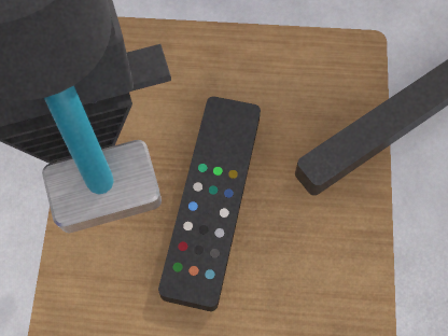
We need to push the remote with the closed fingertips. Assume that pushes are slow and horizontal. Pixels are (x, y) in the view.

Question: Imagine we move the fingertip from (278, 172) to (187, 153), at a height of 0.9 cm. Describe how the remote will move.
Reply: It slides, and turns counterclockwise by about 35° (seen from above).
